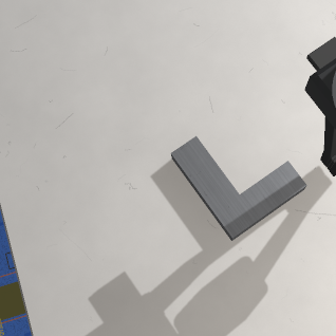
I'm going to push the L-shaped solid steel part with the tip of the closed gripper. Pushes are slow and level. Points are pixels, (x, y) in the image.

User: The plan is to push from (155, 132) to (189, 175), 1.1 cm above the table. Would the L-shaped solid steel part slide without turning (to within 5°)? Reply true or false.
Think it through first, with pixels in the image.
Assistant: In the image, it goes mostly down.
The center of mass is at (235, 189).
The push's line passes left of the center of mass.
Pushing down, left of the center of mass, turns it counterclockwise.
Answer: false
